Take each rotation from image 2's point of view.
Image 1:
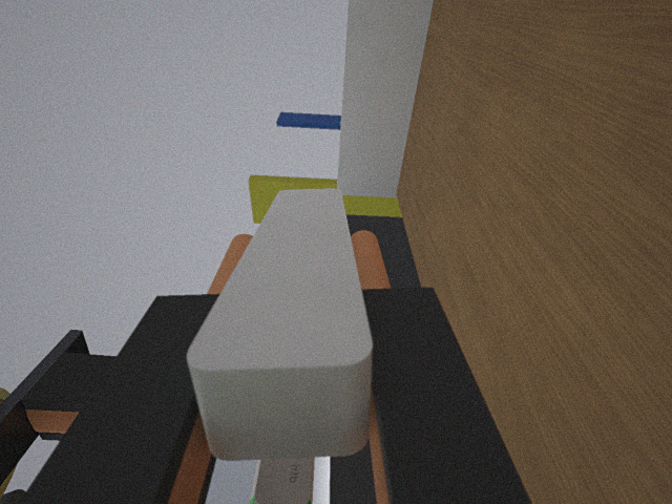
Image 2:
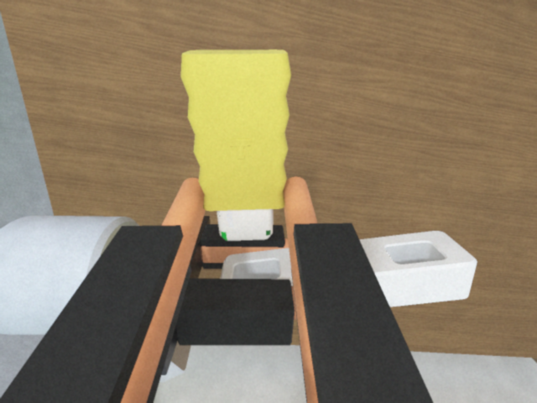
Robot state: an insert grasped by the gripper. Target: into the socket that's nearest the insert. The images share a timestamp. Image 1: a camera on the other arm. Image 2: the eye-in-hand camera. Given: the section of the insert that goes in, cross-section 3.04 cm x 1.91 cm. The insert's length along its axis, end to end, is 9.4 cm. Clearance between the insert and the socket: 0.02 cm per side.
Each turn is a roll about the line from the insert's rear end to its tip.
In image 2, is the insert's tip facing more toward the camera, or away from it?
Away

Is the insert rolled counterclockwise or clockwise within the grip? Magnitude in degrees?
Counterclockwise, 1.8 degrees
